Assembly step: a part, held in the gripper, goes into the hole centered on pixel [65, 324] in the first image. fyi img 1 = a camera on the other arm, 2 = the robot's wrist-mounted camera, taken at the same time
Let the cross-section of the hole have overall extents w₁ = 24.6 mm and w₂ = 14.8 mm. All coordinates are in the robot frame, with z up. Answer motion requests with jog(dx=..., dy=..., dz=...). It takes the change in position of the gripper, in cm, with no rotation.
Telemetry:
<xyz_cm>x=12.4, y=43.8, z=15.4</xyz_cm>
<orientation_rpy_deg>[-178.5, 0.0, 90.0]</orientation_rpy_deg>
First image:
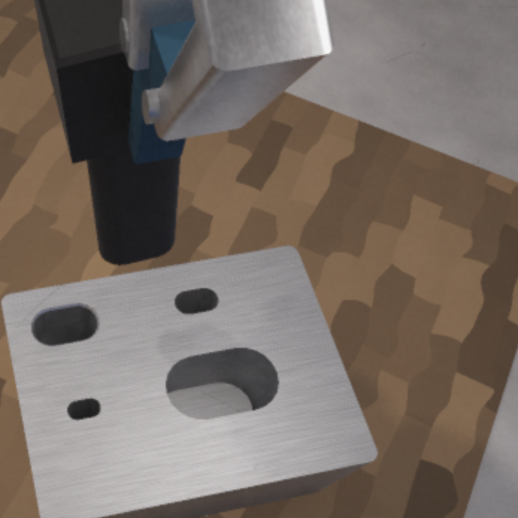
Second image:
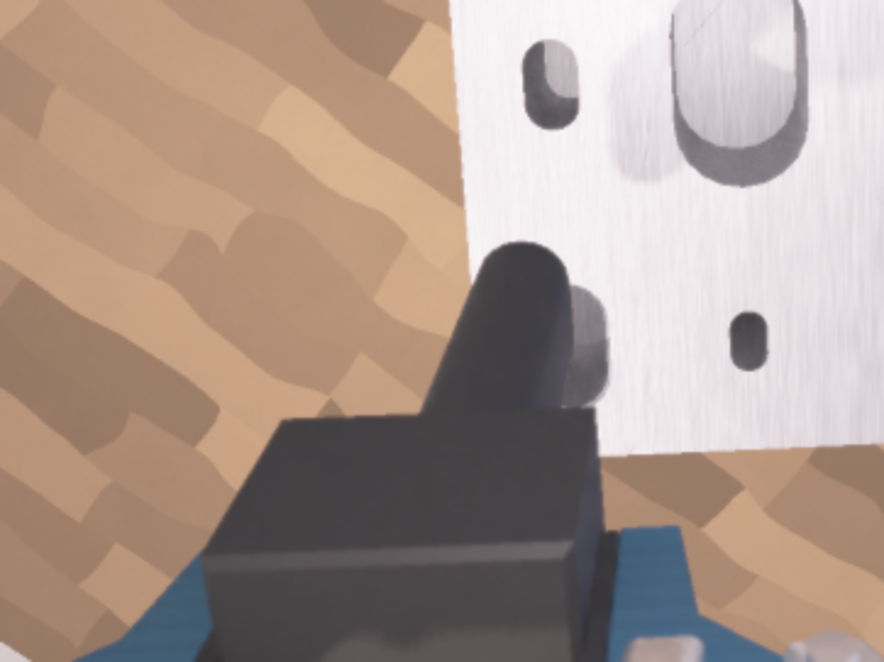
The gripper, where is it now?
x=12.4, y=43.8, z=15.4
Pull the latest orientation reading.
[-178.5, 0.0, 90.0]
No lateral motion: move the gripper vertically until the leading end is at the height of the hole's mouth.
jog(dx=0.0, dy=0.0, dz=-4.3)
